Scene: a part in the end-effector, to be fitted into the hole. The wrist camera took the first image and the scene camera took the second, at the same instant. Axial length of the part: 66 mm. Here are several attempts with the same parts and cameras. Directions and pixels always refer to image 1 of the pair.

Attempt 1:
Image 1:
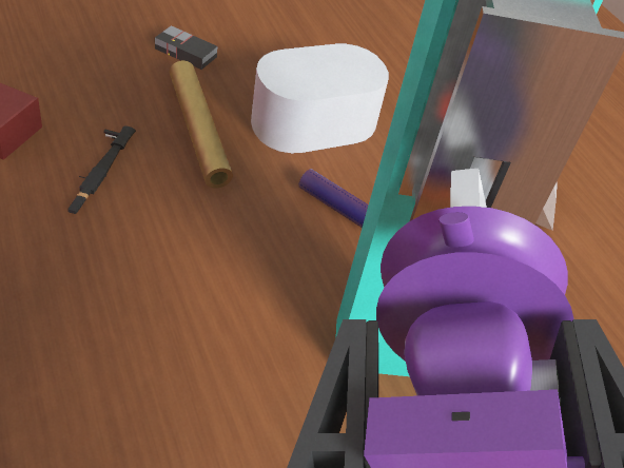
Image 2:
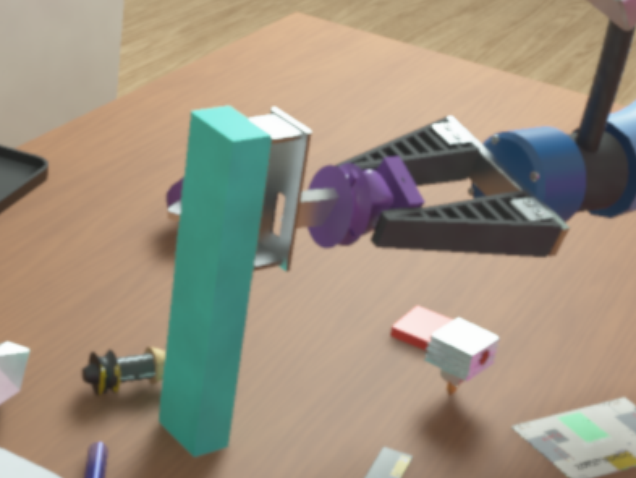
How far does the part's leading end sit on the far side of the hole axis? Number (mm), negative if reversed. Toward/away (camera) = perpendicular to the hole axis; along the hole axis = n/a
-2

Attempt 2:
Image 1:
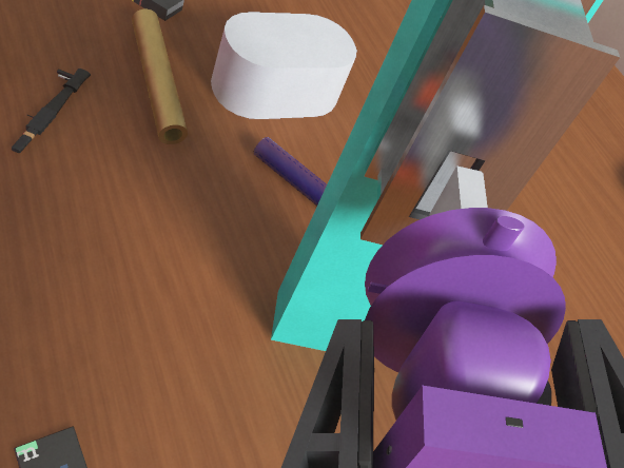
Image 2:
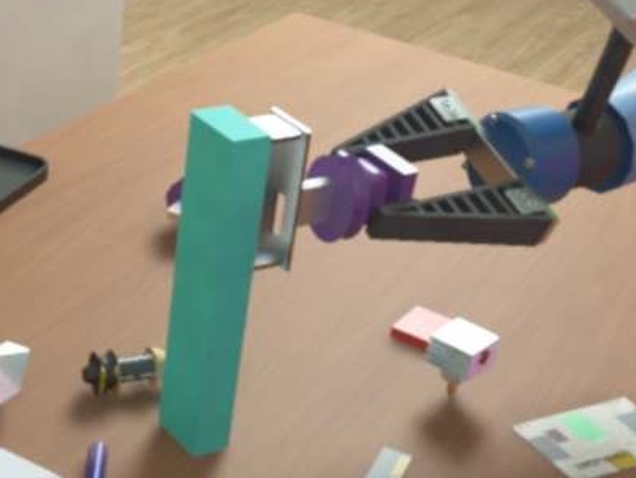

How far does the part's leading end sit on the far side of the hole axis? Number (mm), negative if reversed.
-3

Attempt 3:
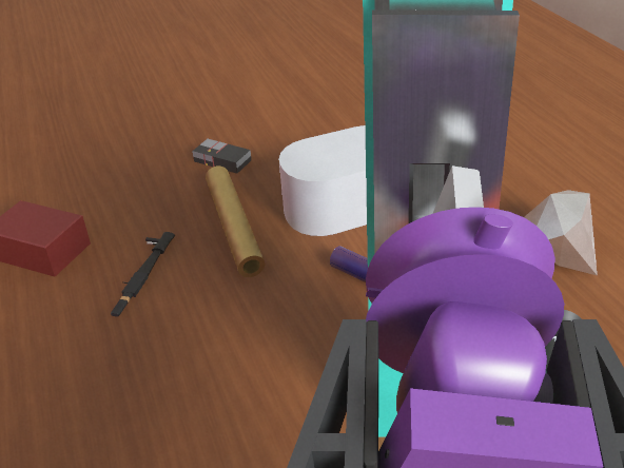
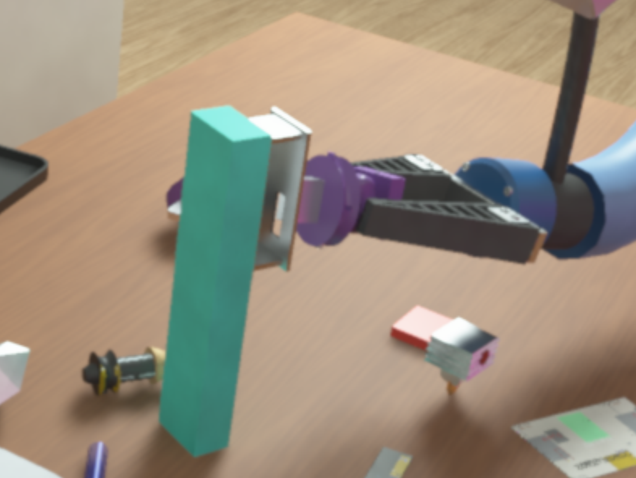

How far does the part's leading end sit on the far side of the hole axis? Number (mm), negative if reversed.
-5

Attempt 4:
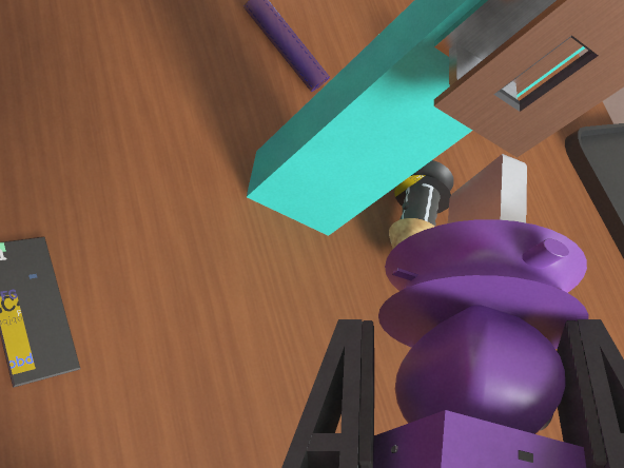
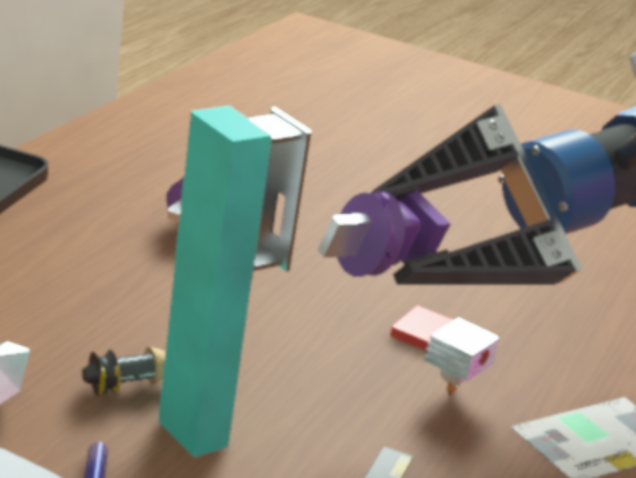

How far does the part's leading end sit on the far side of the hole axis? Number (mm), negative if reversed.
4
